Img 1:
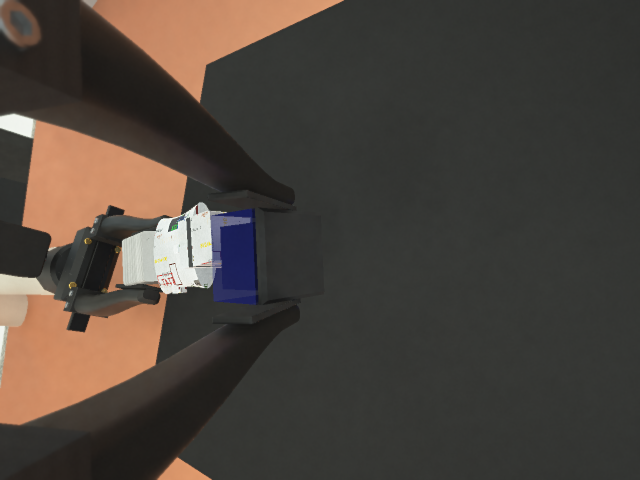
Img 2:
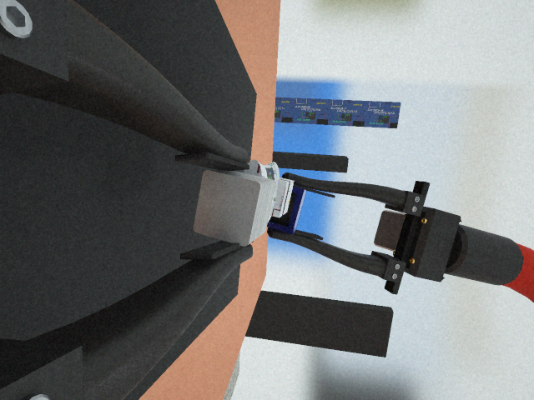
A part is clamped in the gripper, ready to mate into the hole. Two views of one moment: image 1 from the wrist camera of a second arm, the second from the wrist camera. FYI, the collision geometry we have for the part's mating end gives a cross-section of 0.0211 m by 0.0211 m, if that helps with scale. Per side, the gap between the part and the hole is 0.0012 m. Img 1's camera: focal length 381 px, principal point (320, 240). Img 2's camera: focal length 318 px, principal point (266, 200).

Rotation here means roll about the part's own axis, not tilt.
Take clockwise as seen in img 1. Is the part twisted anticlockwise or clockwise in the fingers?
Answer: Anticlockwise
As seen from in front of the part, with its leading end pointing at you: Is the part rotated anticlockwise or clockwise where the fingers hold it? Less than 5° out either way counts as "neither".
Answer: Anticlockwise
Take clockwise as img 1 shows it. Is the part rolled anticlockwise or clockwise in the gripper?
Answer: Anticlockwise
